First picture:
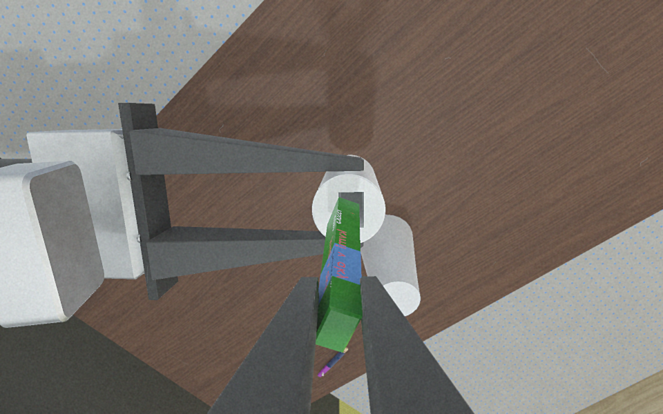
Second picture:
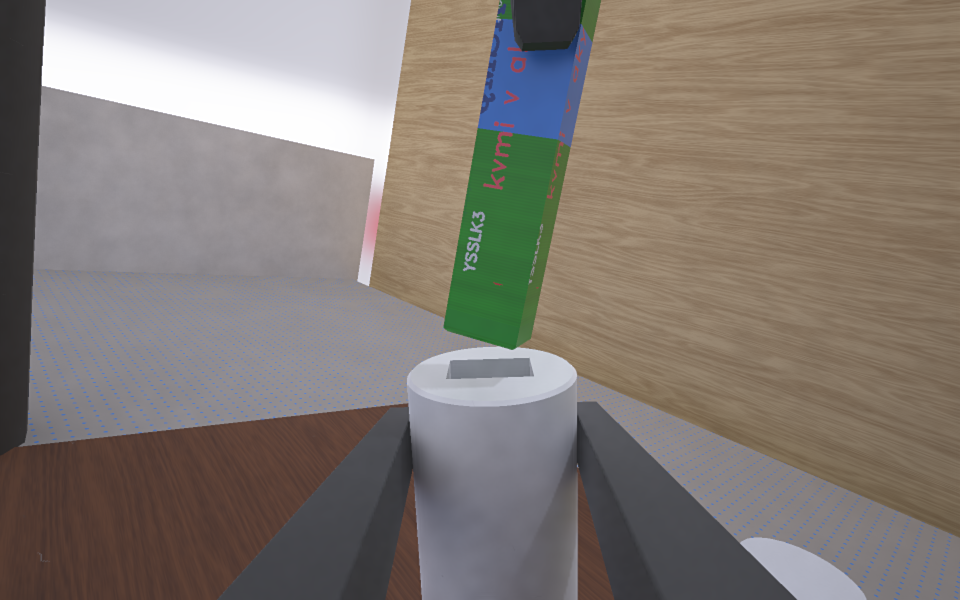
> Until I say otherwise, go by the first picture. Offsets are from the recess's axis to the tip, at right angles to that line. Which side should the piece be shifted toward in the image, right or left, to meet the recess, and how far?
Right, 4 mm
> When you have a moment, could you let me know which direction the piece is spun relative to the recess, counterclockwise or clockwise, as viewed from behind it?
Clockwise
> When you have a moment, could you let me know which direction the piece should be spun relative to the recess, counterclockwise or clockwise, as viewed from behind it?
Counterclockwise
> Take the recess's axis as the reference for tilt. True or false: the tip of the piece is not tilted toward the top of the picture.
False
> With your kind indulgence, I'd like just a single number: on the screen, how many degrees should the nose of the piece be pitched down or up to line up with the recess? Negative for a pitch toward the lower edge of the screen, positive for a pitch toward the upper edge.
-12°
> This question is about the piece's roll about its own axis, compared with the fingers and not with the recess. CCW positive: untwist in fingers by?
+21°
